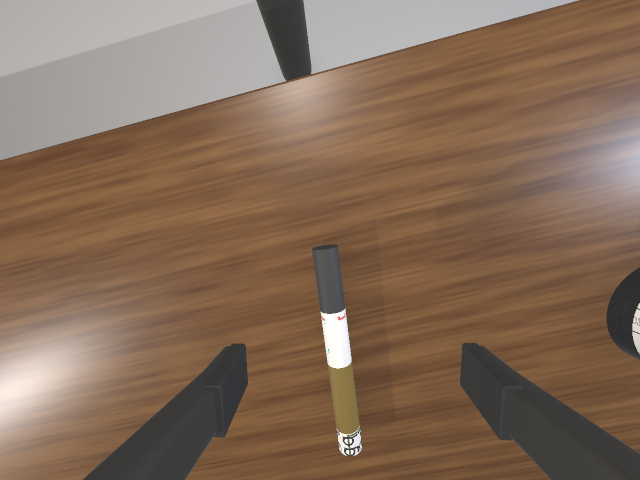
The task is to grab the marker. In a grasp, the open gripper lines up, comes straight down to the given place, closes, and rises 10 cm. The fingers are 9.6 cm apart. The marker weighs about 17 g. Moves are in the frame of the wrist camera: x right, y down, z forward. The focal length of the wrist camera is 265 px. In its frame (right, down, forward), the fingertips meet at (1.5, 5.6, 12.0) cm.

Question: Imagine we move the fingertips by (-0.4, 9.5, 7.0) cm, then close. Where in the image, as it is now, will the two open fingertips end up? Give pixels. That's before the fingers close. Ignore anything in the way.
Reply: (268, 449) and (402, 451)

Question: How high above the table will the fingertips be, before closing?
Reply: 0.3 cm

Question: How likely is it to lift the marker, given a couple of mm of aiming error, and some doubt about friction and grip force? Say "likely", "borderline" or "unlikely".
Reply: borderline
